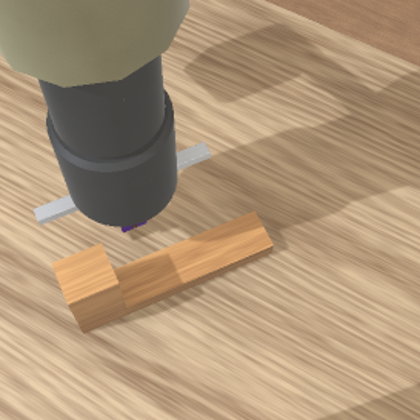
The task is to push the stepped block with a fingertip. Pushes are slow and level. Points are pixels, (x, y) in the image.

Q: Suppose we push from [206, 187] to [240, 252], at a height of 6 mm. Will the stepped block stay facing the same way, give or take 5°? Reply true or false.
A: false
